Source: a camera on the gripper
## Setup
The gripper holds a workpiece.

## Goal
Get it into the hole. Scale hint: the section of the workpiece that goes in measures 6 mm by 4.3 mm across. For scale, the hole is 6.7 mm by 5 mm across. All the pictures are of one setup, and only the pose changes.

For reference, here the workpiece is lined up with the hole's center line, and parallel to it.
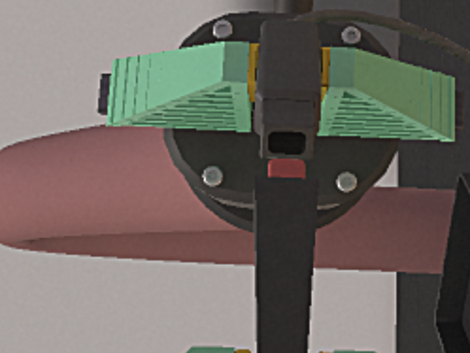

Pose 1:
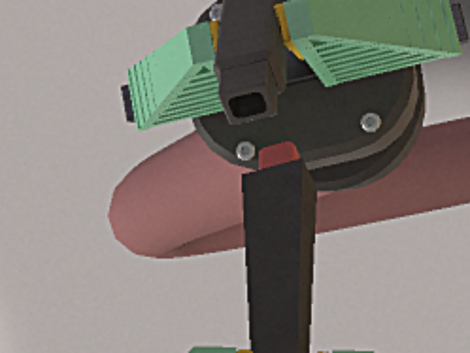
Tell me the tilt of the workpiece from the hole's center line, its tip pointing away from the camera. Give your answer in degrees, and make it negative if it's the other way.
-2
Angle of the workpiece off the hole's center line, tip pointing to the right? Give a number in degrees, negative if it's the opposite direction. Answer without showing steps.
-1
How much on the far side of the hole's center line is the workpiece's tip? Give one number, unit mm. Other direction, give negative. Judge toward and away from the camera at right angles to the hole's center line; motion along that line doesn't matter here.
-2.1

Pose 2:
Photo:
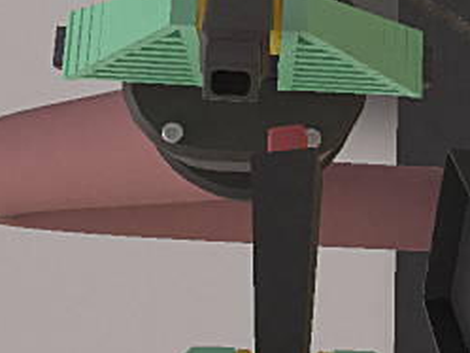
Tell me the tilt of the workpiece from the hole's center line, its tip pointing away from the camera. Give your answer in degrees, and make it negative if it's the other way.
-9
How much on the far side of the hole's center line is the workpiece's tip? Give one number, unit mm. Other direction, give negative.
3.9

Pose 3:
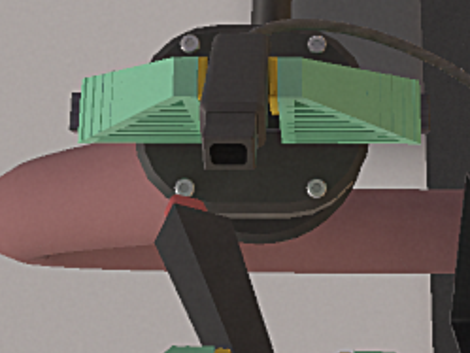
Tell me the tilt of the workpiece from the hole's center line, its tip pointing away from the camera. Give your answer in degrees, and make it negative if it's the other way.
12
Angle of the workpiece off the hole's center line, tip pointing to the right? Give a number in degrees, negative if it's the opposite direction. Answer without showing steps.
-18
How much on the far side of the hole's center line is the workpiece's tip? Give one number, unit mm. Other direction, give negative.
3.1

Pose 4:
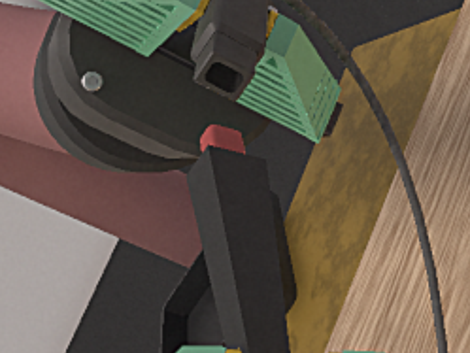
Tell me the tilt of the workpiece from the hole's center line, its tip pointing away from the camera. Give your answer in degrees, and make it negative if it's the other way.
-8
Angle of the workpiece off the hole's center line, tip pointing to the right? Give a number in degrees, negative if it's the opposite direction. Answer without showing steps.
-13
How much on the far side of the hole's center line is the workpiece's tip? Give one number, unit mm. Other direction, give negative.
-2.1

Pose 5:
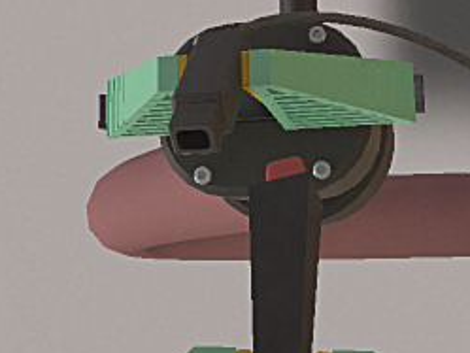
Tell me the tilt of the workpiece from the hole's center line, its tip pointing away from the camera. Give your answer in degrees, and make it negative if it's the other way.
2
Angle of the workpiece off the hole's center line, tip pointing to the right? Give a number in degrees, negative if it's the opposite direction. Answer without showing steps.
-6
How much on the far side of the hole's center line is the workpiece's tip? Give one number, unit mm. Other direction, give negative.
-16.8

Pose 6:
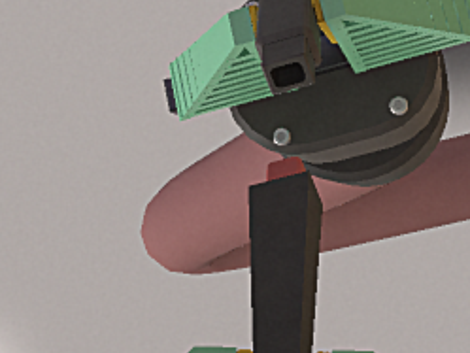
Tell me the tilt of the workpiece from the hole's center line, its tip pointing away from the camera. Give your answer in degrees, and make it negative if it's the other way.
0
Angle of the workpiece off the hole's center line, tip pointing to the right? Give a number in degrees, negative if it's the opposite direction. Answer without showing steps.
0
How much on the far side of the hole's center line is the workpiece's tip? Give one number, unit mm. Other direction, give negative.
-0.1
